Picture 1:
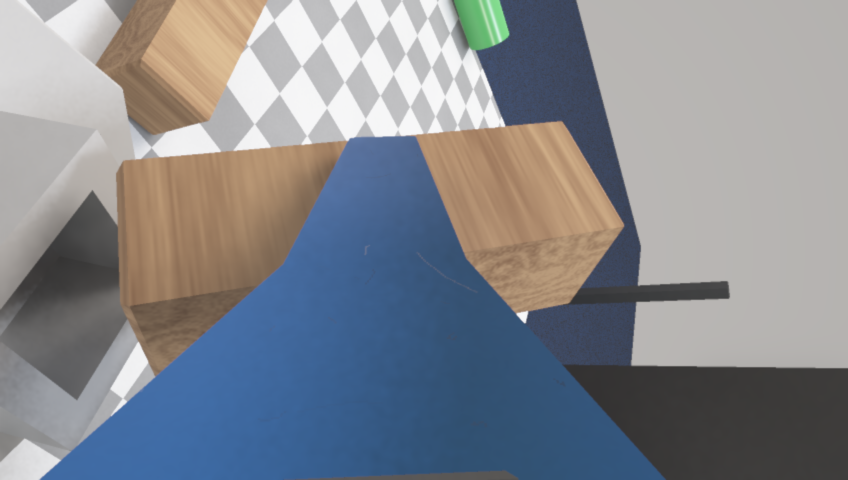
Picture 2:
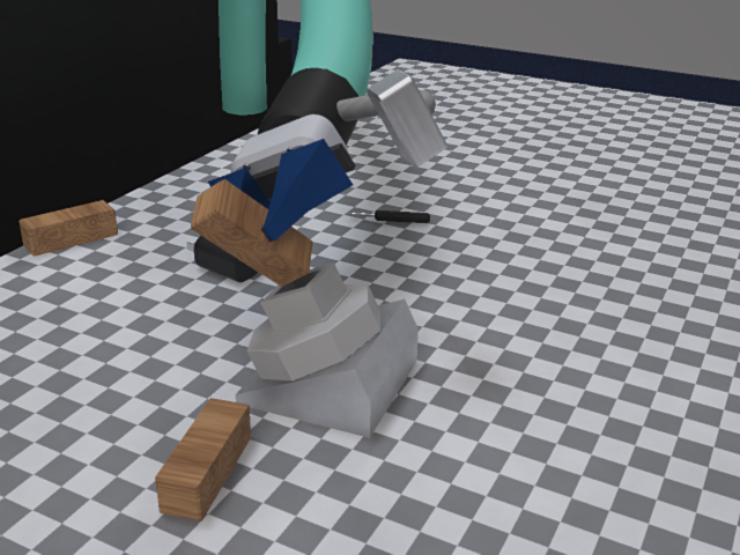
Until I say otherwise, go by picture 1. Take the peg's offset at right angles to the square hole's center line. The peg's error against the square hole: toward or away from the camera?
Toward
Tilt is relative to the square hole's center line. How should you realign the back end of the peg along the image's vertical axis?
Tilt it down
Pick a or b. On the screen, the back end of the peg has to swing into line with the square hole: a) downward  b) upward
a
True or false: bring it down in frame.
True
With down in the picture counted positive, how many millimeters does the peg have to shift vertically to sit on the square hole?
4.6 mm
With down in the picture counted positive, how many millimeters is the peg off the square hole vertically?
-4.6 mm
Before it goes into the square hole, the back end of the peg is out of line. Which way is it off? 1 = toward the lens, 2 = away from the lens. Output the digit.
2
